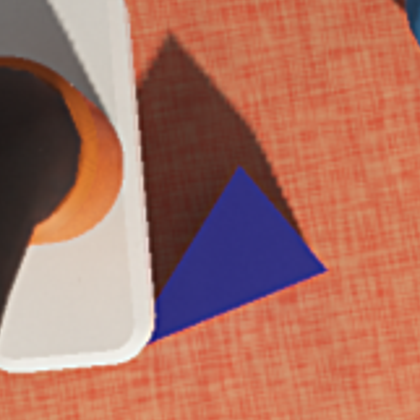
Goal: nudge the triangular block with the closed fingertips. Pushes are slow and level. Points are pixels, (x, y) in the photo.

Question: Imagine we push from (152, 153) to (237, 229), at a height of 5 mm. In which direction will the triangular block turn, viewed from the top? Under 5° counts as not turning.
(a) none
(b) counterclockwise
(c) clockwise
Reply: c
